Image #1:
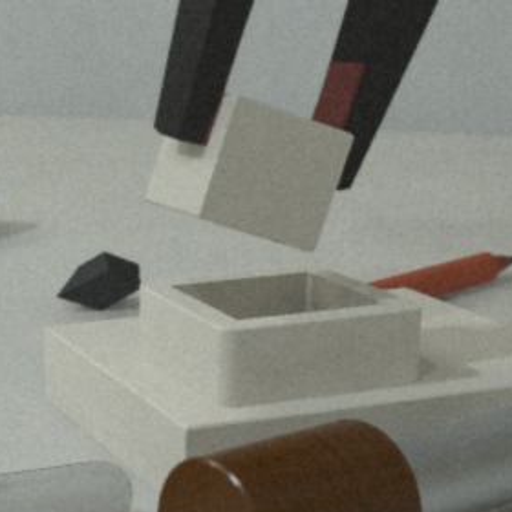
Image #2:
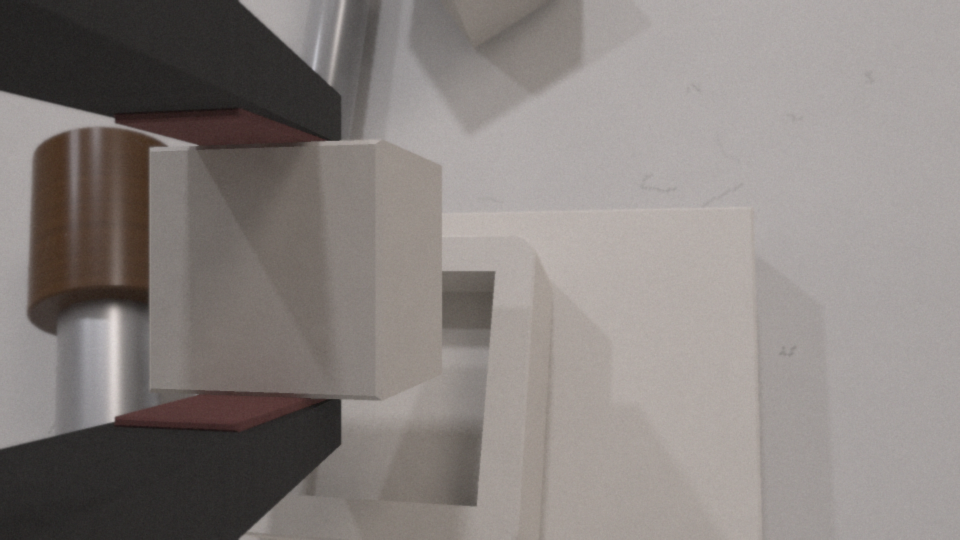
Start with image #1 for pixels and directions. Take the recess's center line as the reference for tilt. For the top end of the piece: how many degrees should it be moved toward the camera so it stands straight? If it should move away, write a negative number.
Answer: +11°
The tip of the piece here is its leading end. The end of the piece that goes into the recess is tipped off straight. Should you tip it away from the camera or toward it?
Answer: away
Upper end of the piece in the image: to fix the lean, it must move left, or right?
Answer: left
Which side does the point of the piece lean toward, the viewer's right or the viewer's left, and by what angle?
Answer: The viewer's left, 17°
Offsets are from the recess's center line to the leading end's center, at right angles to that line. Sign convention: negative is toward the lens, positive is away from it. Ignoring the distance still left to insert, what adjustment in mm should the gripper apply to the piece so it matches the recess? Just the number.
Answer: 5.5
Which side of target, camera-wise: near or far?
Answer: Near.
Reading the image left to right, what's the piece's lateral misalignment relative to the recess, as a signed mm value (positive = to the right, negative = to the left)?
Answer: -11.1 mm
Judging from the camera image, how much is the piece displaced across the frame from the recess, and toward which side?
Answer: 11.1 mm toward the left
